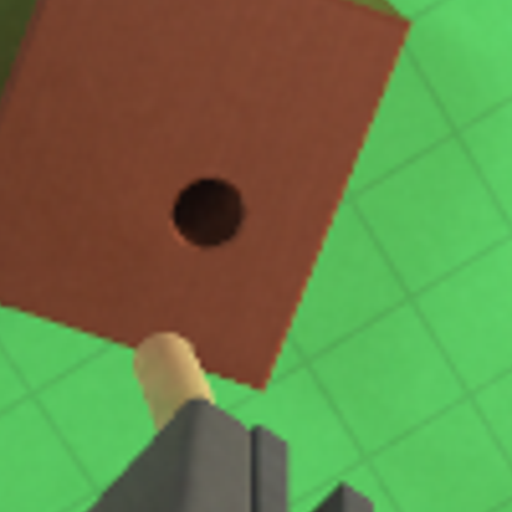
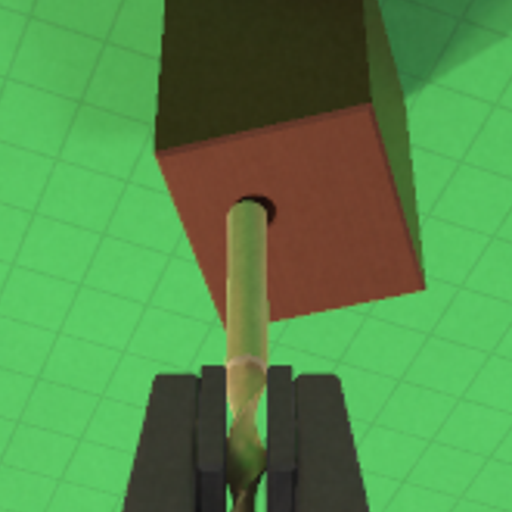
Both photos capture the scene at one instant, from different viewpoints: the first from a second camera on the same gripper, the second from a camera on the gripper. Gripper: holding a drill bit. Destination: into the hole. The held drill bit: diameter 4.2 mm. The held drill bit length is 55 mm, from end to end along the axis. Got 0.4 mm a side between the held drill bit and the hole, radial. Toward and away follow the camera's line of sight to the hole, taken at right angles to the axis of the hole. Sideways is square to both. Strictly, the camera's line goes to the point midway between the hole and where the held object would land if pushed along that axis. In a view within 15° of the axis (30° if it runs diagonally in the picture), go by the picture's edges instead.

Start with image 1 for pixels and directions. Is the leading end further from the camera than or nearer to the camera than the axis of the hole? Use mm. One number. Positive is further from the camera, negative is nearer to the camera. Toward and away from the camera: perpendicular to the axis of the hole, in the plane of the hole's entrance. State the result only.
4.8

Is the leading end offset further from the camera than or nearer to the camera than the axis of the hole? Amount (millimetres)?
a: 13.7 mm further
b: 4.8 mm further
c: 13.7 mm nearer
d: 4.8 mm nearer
b

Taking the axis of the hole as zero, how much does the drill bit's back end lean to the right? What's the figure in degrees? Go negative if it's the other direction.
0
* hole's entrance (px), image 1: [208, 214]
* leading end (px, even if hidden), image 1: [163, 360]
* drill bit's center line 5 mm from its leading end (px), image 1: [172, 383]
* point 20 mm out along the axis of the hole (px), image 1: [251, 293]
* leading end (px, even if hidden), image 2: [247, 214]
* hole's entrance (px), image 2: [254, 213]
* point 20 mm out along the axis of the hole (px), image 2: [254, 330]
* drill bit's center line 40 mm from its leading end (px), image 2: [246, 491]
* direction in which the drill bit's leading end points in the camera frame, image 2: [0.00, -0.64, 0.77]
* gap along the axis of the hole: 10.7 mm
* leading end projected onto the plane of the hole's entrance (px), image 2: [248, 154]
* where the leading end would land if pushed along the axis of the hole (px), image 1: [144, 315]
